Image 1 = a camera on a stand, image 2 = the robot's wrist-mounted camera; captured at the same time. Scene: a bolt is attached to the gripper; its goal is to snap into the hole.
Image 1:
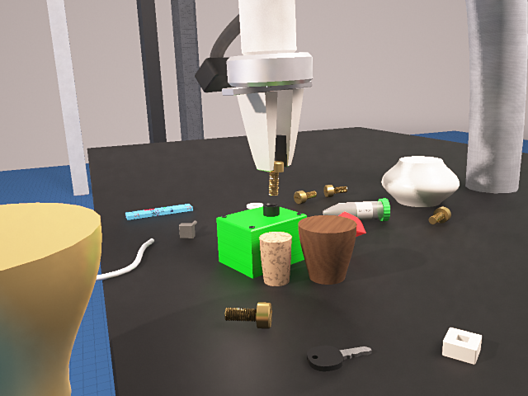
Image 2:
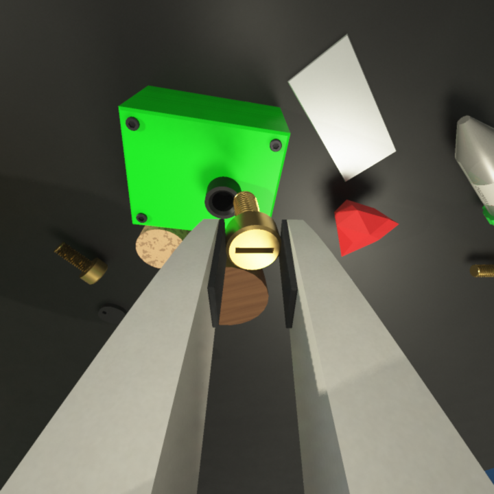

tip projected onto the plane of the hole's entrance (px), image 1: [273, 201]
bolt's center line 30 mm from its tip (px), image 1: [274, 165]
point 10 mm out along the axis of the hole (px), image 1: [270, 195]
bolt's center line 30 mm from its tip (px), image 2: [253, 243]
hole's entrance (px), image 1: [271, 204]
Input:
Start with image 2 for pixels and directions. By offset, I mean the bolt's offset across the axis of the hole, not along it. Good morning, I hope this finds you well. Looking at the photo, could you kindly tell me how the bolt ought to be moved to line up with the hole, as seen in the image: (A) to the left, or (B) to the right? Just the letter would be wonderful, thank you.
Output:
A
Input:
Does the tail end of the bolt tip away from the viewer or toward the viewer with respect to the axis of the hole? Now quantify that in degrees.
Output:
toward, 0.6°
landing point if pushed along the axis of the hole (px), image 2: [244, 192]
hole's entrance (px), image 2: [223, 203]
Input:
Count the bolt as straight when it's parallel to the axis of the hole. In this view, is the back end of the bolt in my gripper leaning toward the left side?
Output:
No
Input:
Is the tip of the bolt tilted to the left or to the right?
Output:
The tip is tilted to the left.
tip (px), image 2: [244, 200]
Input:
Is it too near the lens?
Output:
Yes
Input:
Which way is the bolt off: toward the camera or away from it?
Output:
Toward the camera, 6.2 mm.
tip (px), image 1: [273, 194]
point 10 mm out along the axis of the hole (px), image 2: [221, 214]
